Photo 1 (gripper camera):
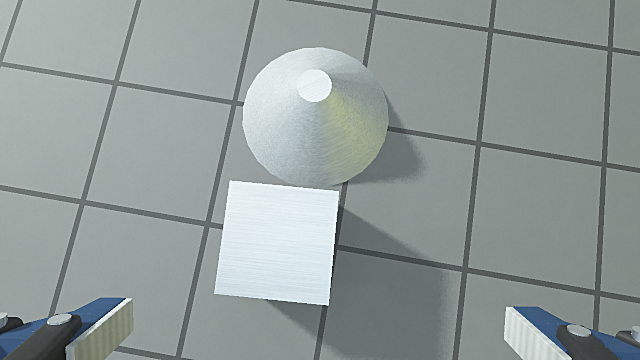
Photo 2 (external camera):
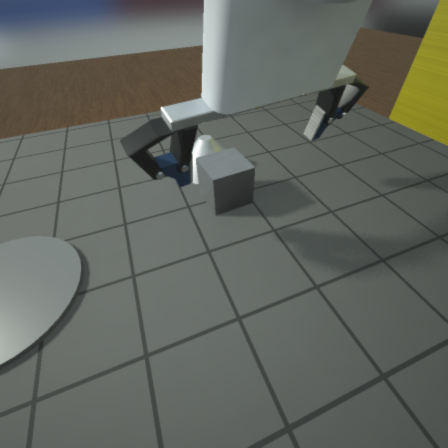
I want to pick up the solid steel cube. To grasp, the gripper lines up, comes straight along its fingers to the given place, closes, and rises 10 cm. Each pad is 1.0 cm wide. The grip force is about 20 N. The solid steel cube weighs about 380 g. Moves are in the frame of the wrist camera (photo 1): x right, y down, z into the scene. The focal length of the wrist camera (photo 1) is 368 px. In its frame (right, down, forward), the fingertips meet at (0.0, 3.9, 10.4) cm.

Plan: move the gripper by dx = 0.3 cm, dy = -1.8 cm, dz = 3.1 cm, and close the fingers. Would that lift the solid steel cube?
Yes.
